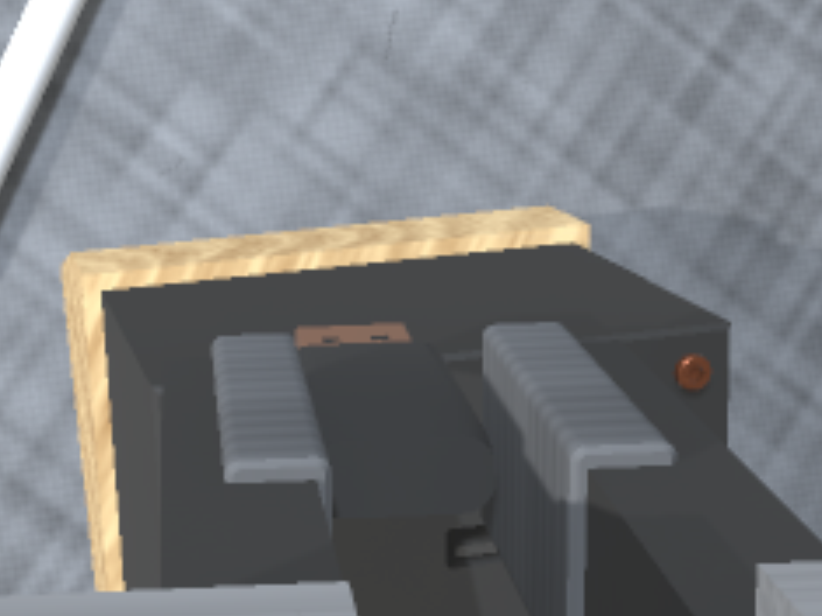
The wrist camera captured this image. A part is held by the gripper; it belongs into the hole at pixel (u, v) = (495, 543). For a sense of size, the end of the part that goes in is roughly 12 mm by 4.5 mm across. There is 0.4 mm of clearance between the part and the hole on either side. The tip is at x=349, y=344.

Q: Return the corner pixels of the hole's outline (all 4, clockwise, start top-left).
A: x=445, y=529, x=544, y=516, x=545, y=556, x=446, y=569
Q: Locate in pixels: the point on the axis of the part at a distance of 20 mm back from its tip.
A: x=372, y=399
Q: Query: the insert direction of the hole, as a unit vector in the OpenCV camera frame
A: [-0.18, -0.24, 0.96]
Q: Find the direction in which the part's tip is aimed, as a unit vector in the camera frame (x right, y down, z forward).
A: [-0.02, -0.25, 0.97]
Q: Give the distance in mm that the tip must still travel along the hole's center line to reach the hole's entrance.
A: 8.7 mm
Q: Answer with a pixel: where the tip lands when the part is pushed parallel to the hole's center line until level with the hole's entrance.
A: x=329, y=324
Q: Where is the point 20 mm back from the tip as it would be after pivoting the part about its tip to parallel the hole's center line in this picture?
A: x=403, y=397
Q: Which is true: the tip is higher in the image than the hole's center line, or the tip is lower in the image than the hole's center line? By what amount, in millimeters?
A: Higher, 29.0 mm
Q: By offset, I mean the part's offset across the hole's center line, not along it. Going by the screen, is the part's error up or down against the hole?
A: The error is up on the screen.
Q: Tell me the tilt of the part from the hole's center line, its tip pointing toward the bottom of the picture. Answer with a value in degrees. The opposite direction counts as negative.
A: 0
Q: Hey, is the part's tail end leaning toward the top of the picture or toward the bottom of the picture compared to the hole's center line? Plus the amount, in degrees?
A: 0°
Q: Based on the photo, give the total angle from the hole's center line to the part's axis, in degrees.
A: 9°
